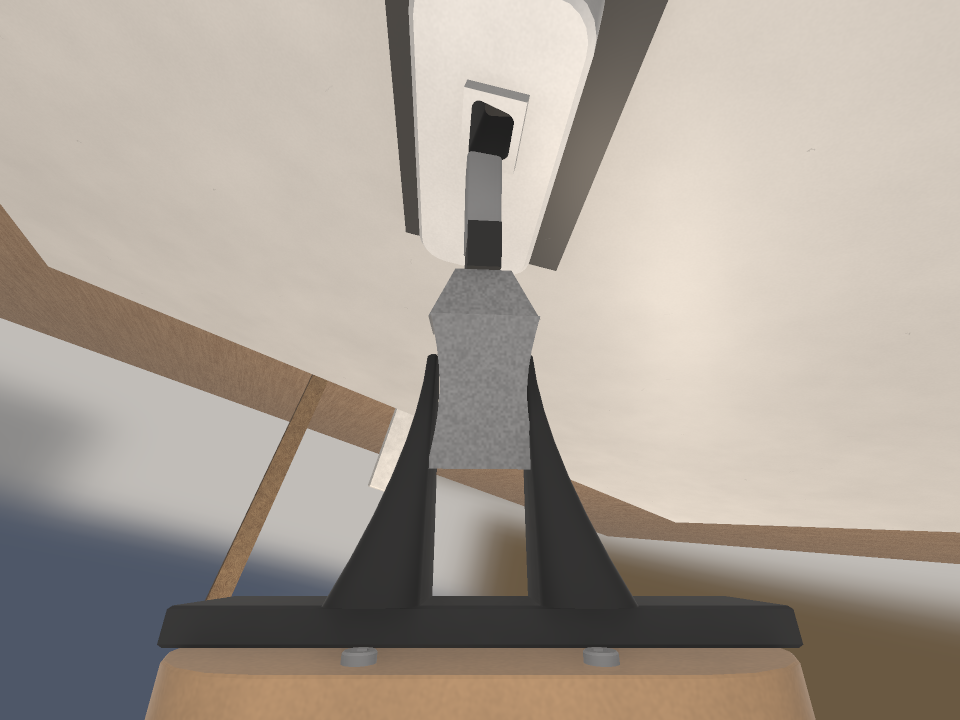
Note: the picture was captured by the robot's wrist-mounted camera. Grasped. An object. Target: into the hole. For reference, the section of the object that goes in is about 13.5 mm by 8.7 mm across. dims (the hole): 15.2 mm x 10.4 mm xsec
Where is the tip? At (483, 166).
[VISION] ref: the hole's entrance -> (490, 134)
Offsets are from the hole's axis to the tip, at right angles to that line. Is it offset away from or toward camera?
Away
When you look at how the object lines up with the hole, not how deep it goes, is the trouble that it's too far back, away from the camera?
Yes
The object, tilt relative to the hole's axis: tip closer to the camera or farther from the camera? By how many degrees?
18 degrees closer
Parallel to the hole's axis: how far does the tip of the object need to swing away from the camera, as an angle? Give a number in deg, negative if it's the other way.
+18
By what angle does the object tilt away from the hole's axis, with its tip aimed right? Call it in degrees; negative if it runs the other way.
-17
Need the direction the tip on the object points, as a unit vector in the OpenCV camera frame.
[0.02, -1.00, 0.09]
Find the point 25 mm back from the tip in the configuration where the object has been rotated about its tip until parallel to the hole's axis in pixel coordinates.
(457, 238)
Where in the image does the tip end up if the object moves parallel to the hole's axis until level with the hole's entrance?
(486, 158)
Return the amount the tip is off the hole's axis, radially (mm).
6.7
